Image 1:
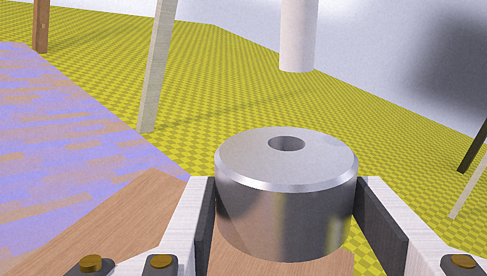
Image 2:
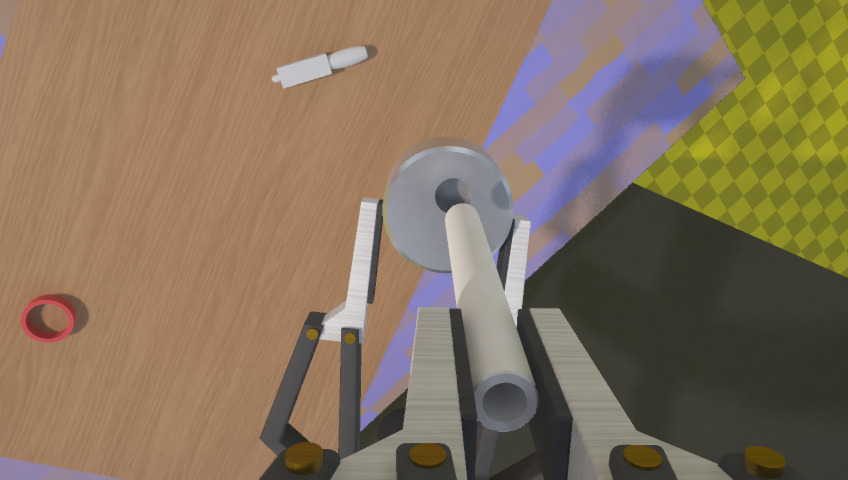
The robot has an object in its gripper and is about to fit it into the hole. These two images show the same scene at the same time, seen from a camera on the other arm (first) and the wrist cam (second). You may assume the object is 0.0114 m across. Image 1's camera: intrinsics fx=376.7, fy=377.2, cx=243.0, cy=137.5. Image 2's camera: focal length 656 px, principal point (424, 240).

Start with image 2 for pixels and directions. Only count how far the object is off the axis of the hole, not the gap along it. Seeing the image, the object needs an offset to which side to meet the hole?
The left
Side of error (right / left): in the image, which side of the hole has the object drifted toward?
Right
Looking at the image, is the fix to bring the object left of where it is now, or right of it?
The fix is to bring it left.
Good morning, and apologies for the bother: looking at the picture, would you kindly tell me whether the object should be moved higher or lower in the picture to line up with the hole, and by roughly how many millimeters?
Higher, by 1.6 mm
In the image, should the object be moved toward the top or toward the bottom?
Top
